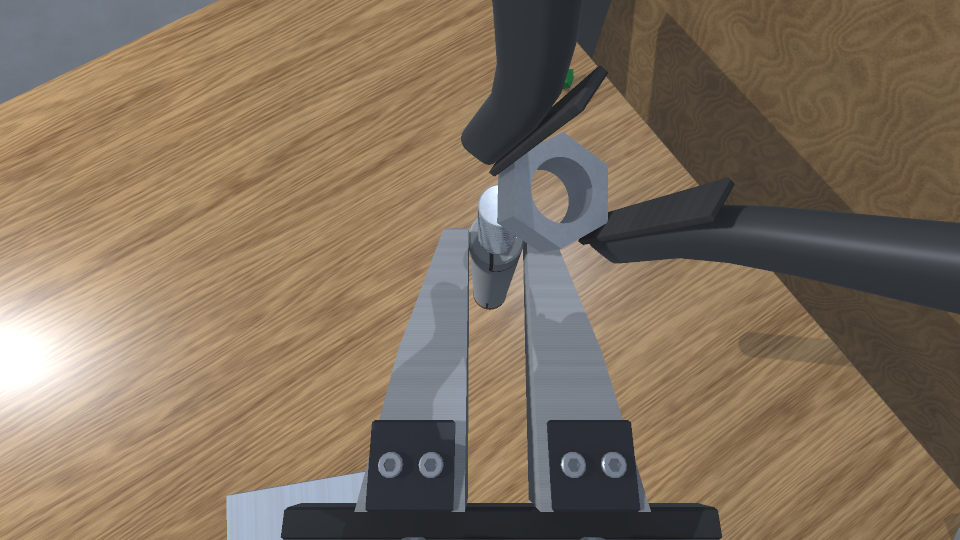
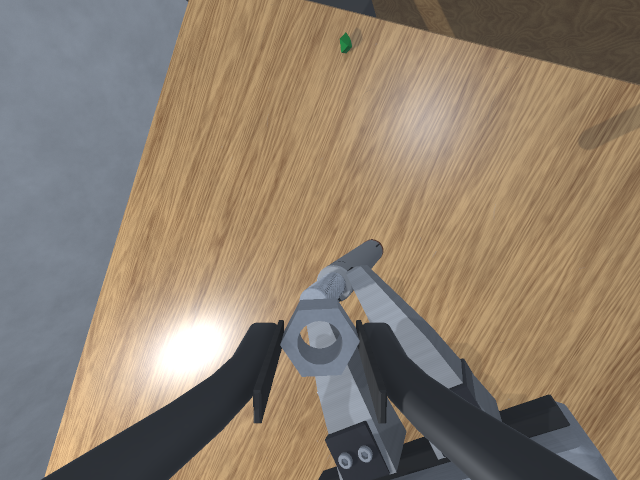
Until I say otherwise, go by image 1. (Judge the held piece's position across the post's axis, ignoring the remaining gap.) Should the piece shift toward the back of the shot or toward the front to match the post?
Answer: Toward the back
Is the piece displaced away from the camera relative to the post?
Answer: No
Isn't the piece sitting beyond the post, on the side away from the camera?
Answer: No
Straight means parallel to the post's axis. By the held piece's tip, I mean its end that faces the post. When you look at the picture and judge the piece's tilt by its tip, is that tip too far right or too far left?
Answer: The tip is too far left.
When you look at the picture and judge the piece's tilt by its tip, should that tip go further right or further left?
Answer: The tip should go further right.
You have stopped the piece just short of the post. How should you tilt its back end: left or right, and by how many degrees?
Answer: Left, 17.5°
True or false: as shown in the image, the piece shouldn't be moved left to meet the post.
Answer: False
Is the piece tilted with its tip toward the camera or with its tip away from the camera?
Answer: It's tilted 5.7° with its tip away from the camera.
